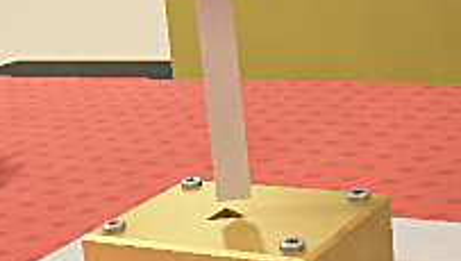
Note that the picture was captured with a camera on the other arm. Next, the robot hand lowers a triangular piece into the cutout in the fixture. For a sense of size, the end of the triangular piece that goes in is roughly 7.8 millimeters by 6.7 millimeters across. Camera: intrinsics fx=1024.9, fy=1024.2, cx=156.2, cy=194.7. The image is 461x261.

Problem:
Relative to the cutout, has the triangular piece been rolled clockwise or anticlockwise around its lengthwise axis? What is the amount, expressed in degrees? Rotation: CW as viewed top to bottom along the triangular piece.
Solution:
Can't tell exactly from this view: probably between 18° clockwise and 13° anticlockwise. A closer look or another angle would help.
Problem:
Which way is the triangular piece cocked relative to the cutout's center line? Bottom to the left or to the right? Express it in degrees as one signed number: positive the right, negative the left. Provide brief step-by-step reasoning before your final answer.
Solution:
Bottom at (234, 198)
30 mm back along its center line: (220, 65)
If it were straight, that would be at (221, 66)
The difference has a component of 0.9 px to the left
At about 4.61 px/mm, that's 0.9 / 4.61 = 0.2 mm
Its top leans asin(0.2 / 30) = 0° that way
=> 0
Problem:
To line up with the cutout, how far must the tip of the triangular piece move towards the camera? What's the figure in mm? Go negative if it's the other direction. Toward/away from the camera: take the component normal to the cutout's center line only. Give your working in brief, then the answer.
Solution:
Bottom at (234, 198), cutout at (226, 214)
Gap along the axis ≈ 3.7 mm
Pushed straight in, it lands at (235, 213)
Its miss has a component of 0.3 px further from the camera
Scale that way ≈ 1.38 px/mm
Offset = 0.3 / 1.38 = 0.2 mm
=> 0.2
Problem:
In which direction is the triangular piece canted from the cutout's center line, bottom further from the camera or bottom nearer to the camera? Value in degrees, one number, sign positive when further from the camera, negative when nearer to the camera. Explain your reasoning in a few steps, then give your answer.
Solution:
If it were straight, the triangular piece would be seen about 73° from end-on
It's seen about 77° from end-on
Its top leans 77 - 73 = 4° further from the camera, so its bottom points nearer to the camera
=> -4
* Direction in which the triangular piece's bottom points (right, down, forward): [0.12, 0.97, 0.22]
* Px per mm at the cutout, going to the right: 4.4
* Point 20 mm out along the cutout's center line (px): (217, 129)
